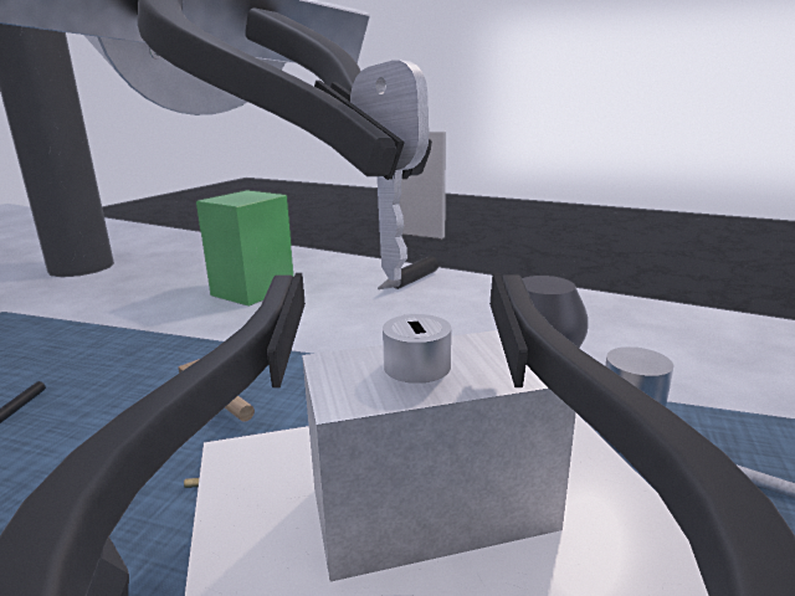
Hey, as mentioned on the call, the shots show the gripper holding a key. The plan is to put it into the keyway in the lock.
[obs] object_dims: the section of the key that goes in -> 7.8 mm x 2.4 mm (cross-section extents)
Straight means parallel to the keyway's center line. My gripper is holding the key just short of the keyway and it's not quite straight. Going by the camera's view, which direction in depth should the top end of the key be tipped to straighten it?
Toward the camera

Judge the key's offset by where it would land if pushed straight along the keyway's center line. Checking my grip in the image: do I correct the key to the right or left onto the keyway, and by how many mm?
Right, 5.7 mm

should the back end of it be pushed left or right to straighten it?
right
